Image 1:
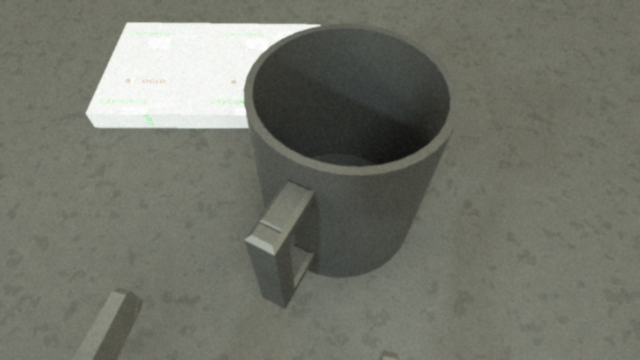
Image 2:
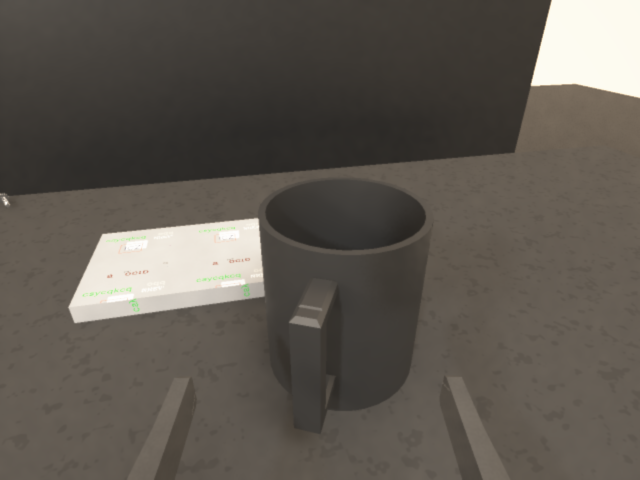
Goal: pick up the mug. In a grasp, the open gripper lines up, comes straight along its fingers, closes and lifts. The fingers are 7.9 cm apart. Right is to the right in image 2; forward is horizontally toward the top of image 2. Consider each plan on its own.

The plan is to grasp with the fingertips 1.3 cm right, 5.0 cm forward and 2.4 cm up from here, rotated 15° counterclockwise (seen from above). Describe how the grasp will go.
A finger catches its edge, and pushes it aside.

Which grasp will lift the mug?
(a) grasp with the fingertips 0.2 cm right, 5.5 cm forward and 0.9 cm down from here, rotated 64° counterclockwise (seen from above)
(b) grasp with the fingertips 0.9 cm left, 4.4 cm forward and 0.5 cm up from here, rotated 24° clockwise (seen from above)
(b)

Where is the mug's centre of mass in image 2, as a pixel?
[339, 304]

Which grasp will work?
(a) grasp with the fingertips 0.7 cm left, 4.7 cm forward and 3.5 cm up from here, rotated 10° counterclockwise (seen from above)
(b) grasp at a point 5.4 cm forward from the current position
(b)

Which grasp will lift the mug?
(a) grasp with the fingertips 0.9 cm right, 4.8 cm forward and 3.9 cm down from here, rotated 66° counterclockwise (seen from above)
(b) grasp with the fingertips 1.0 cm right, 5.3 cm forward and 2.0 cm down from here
(b)
